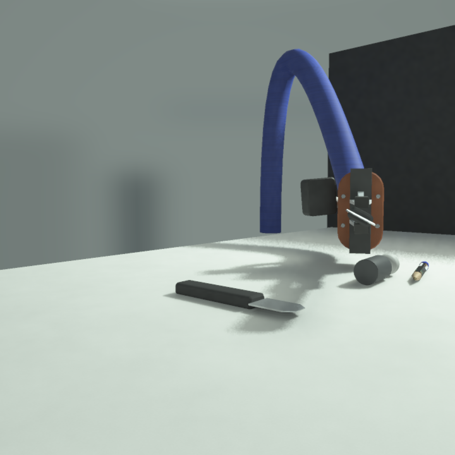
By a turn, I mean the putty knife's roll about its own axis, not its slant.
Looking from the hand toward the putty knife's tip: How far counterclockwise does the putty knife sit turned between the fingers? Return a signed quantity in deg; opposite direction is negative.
28

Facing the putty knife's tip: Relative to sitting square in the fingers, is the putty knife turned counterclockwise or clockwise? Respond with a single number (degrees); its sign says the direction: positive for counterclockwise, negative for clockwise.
-28

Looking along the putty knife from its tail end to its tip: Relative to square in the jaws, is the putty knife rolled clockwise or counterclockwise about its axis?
counterclockwise
